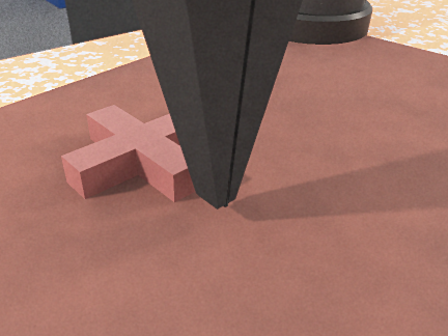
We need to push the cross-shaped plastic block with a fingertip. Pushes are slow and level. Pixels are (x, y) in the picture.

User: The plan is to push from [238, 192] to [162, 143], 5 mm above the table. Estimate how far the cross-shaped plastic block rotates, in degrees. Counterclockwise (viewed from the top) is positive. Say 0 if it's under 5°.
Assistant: 17
